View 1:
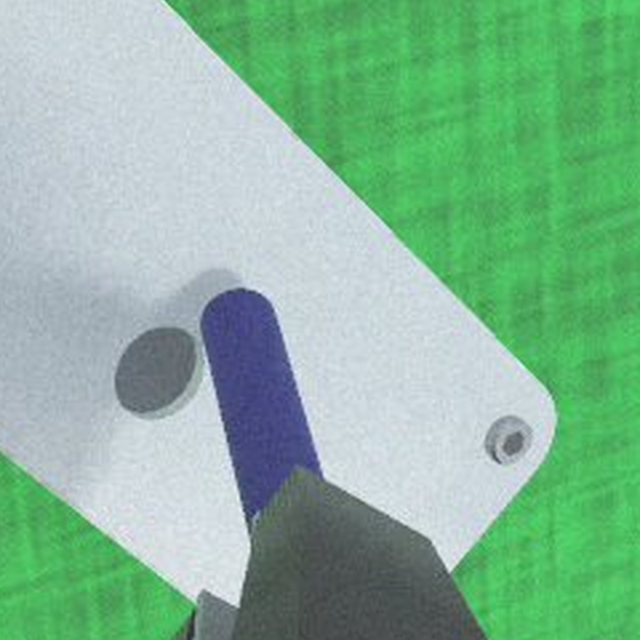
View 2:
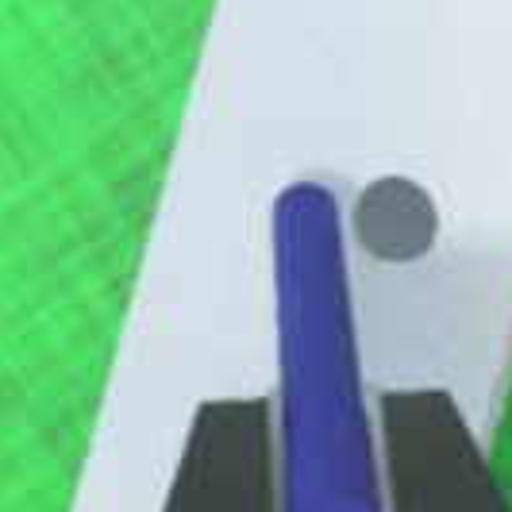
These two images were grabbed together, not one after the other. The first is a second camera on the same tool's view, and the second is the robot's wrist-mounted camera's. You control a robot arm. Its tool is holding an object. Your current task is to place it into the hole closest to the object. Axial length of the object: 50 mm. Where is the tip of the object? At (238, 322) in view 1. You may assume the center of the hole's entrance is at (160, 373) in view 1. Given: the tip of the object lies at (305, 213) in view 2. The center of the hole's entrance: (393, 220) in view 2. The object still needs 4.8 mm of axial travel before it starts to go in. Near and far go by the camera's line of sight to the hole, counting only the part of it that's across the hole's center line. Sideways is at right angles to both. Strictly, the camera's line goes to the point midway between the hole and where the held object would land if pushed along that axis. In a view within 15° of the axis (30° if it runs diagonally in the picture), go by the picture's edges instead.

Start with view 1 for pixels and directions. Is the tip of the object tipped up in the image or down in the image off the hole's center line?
Up
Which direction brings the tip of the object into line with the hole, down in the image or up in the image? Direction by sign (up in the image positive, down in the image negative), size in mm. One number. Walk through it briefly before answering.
Tip at (238, 322), hole at (160, 373)
Gap along the axis ≈ 4.8 mm
Pushed straight in, it lands at (208, 300)
Its miss has a component of 87.4 px up in the image
Scale that way ≈ 13.12 px/mm
Offset = 87.4 / 13.12 = 6.7 mm
So: -6.7
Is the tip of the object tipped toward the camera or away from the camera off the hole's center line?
Away
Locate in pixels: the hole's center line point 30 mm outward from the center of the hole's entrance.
(360, 536)
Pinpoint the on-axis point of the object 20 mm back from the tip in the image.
(275, 464)
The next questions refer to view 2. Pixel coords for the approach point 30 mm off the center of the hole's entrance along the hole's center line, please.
(309, 280)
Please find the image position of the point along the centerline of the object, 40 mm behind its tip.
(326, 452)
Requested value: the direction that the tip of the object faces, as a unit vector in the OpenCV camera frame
[-0.06, -0.27, 0.96]
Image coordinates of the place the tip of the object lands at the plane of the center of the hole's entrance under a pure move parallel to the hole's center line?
(318, 205)
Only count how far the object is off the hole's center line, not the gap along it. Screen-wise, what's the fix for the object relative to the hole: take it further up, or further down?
Take it further down on the screen.
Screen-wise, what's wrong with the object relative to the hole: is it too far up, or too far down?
It's too far up on the screen.
